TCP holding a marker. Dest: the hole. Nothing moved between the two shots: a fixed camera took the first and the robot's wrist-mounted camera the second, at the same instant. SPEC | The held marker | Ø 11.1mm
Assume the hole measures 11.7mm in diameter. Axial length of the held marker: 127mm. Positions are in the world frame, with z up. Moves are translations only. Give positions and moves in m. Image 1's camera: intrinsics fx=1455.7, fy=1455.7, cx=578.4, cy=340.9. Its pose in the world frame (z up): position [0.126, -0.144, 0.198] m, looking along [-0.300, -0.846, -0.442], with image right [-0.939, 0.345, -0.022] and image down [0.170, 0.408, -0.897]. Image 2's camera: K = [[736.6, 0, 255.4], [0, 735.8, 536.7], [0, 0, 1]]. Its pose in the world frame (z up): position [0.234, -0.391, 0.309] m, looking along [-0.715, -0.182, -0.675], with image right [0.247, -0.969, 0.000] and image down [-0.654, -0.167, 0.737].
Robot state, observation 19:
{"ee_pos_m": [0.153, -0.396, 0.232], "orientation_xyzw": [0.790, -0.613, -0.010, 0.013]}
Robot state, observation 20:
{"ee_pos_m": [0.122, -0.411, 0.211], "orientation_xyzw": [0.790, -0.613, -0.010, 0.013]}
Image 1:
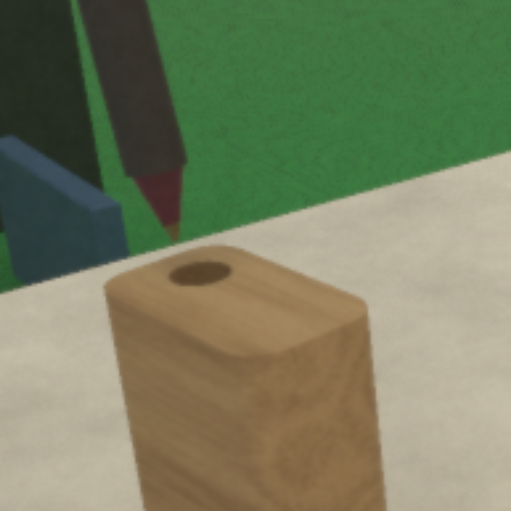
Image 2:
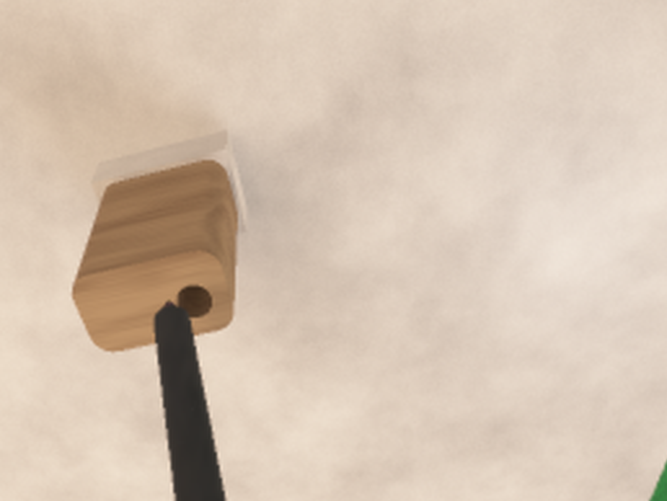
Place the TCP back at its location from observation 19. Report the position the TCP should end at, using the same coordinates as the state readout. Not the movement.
[0.153, -0.396, 0.232]

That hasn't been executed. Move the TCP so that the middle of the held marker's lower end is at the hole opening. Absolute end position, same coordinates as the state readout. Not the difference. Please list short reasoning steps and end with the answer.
Now at [0.122, -0.411, 0.211]
Move by [-0.004, -0.008, -0.010]
x: 0.122 - 0.004 = 0.118
y: -0.411 - 0.008 = -0.419
z: 0.211 - 0.010 = 0.201
Answer: [0.118, -0.419, 0.201]
